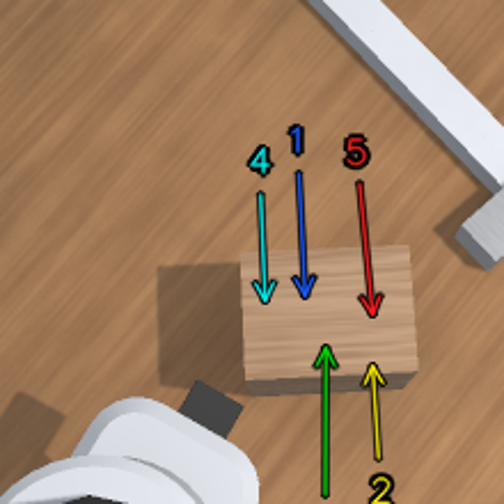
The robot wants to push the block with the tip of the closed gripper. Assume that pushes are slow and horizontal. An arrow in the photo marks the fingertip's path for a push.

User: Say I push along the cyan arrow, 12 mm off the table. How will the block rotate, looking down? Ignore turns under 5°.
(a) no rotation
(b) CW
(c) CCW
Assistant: c
